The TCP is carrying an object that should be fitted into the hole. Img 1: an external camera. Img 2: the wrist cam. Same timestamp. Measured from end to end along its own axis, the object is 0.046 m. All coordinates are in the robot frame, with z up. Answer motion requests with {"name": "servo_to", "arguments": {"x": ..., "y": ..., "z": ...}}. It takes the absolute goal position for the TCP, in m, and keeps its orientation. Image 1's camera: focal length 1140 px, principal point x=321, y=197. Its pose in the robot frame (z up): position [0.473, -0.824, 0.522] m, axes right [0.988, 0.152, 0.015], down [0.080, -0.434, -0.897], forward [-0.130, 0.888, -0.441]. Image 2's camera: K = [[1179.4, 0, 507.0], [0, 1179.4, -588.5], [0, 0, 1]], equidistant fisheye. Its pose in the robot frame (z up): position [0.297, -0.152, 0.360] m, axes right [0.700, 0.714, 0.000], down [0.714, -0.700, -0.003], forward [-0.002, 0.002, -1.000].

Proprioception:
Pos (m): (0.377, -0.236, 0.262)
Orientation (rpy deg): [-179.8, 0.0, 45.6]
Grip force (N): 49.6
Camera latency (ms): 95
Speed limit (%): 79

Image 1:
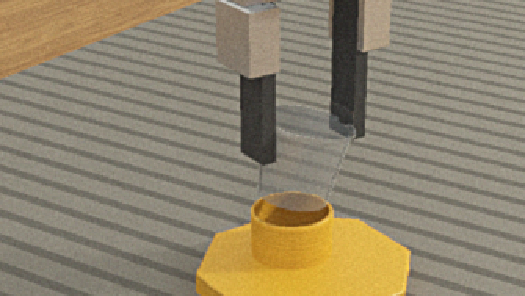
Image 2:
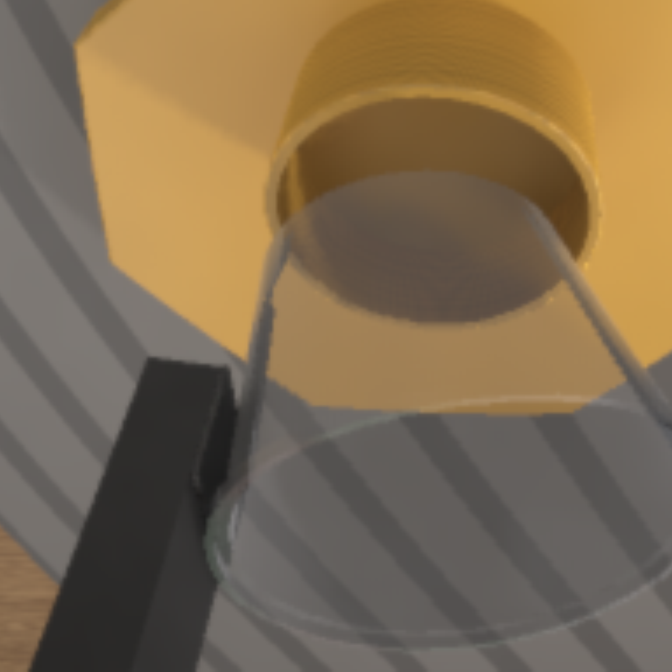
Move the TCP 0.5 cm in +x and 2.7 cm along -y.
{"name": "servo_to", "arguments": {"x": 0.382, "y": -0.263, "z": 0.262}}
